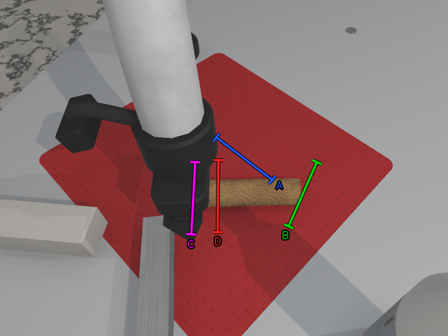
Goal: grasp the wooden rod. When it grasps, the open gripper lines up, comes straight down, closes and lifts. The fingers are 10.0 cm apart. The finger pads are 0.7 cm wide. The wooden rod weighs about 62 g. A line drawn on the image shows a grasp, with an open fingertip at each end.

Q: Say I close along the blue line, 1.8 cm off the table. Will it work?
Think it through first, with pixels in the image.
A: Open fingertips: [216, 137] and [272, 179]
Way in: a finger hits the wooden rod at [275, 179].
Answer: No
